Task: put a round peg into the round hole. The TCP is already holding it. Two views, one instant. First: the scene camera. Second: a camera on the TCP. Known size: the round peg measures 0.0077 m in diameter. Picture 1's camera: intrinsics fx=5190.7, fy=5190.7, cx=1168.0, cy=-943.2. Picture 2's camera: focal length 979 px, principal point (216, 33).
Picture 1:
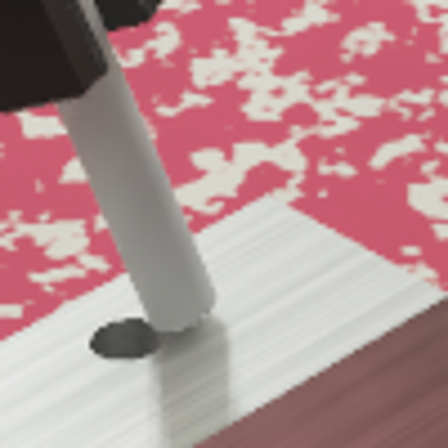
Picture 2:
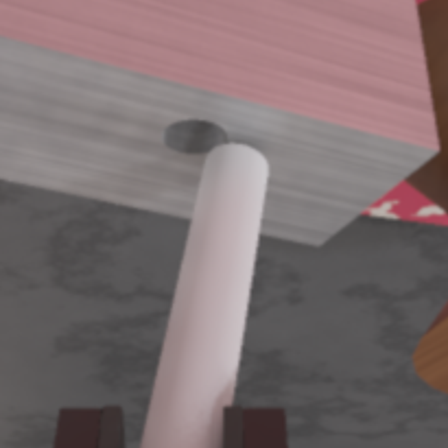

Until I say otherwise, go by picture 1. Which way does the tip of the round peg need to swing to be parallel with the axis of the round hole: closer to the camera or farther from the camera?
closer

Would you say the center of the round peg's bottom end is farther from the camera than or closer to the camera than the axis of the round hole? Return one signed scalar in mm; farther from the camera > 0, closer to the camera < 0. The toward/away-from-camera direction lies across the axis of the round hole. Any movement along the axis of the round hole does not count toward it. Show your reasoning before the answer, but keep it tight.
Picture 1: tip at (184, 310), round hole at (127, 339)
Picture 2: tip at (237, 163), round hole at (194, 137)
Let g be the gap along the axis, d the offset away from picture 1's camera, and s the offset to the right in picture 1
s ≈ 6.1 mm
In picture 1 it looks 2.4 mm out along the axis: 0.83 g + 0.56 d = 2.4
In picture 2 it looks 5.3 mm across the axis (right is positive): 0.88 d + 0.47 s = 5.3
Solving: g = 1.0 mm, d = 2.8 mm
So: 2.8

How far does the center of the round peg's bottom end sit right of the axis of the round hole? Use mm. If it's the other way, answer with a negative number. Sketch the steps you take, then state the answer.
Tip at (184, 310), round hole at (127, 339)
Gap along the axis ≈ 1.1 mm
Pushed straight in, it lands at (184, 319)
Its miss has a component of 58.6 px right
Scale that way ≈ 9.54 px/mm
Offset = 58.6 / 9.54 = 6.1 mm
So: 6.1

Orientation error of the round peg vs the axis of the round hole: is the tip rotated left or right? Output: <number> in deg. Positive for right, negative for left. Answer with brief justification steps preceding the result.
Tip at (184, 310)
20 mm back along its center line: (122, 165)
If it were straight, that would be at (175, 150)
The difference has a component of 54.2 px left
At about 9.64 px/mm, that's 54.2 / 9.64 = 5.6 mm
Its back end leans asin(5.6 / 20) = 16° that way, so its tip points right
So: 16
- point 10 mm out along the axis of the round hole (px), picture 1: (122, 259)
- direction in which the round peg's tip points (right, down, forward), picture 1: [0.25, 0.87, 0.42]
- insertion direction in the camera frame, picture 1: [-0.02, 0.94, 0.35]
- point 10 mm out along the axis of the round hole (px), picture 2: (193, 213)
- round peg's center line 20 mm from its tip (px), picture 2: (211, 298)
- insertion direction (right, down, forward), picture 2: [0.00, -0.79, 0.61]
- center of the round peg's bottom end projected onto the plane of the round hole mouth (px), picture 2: (237, 155)

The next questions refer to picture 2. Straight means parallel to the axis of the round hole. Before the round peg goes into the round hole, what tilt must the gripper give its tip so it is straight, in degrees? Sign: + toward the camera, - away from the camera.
+14°

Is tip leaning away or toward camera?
away

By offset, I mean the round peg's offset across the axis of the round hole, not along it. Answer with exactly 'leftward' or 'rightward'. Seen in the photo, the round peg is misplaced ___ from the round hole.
rightward

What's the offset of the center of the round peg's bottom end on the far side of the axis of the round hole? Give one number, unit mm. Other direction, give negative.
4.3
